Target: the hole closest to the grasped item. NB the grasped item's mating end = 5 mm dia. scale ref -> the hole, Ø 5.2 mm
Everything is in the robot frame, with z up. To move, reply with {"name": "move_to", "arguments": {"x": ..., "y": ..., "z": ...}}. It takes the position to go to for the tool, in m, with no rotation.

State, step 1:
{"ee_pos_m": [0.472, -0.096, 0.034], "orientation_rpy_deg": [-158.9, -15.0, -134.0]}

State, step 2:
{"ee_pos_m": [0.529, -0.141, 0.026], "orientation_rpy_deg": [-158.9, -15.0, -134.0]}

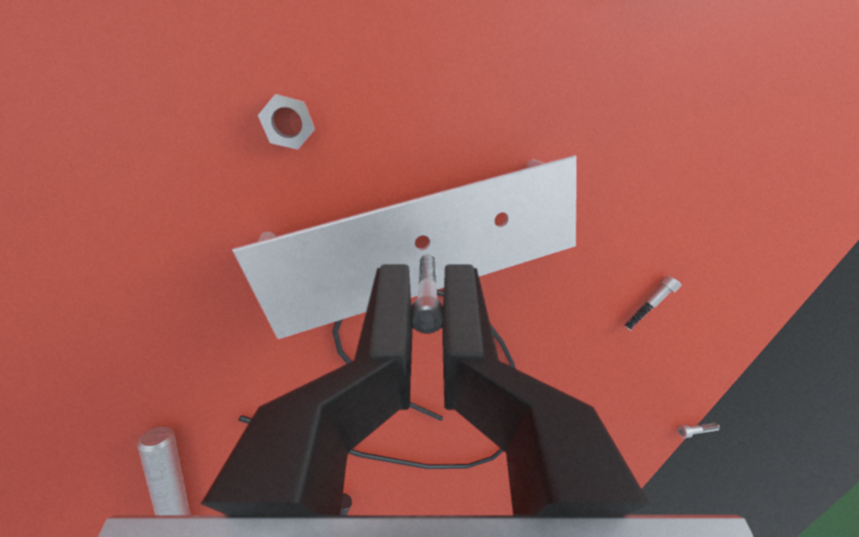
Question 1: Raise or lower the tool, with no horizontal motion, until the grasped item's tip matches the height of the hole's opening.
{"name": "move_to", "arguments": {"x": 0.529, "y": -0.141, "z": 0.019}}

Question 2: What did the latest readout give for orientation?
[-158.9, -15.0, -134.0]
